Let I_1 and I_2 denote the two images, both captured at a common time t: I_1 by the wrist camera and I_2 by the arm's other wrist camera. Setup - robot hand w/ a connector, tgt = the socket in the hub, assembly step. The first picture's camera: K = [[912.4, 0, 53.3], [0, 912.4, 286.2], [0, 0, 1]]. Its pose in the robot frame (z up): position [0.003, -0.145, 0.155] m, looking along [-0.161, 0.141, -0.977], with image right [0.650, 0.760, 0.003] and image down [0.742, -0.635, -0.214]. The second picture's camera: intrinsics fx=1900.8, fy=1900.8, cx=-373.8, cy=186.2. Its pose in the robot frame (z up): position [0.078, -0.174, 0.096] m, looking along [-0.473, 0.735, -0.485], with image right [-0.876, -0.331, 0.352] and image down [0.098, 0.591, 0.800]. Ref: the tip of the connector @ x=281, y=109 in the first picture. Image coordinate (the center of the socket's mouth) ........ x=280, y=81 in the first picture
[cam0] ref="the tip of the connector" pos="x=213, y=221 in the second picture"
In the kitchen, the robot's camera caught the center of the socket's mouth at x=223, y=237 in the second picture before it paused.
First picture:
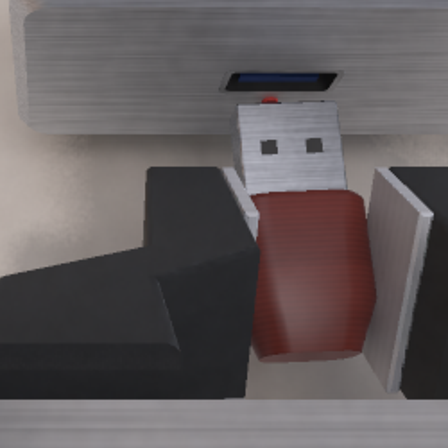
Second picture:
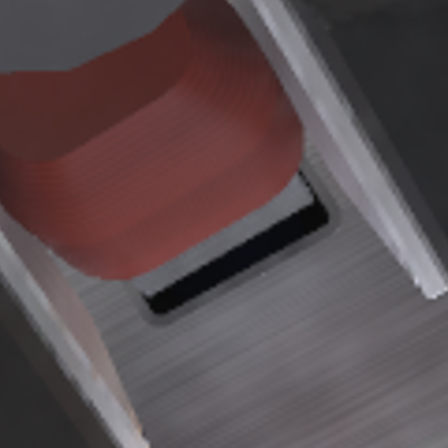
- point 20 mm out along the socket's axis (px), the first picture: x=289, y=241
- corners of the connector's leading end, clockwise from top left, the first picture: x=235, y=103, x=337, y=99, x=326, y=115, x=228, y=119
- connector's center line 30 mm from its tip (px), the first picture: x=309, y=355
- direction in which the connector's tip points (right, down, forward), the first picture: [-0.04, -0.97, 0.23]
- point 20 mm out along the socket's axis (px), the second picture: x=157, y=136
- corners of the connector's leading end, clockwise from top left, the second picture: x=113, y=241, x=278, y=143, x=316, y=200, x=147, y=298
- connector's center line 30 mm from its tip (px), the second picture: x=82, y=70
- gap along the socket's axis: 3.5 mm
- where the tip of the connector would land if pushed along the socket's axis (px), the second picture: x=223, y=237
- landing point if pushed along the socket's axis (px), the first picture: x=280, y=82
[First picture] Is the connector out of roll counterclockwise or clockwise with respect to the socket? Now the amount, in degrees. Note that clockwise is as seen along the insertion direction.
0°
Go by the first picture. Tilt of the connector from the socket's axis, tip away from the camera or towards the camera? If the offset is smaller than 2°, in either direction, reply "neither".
neither
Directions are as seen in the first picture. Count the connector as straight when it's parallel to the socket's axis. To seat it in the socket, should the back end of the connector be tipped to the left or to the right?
left
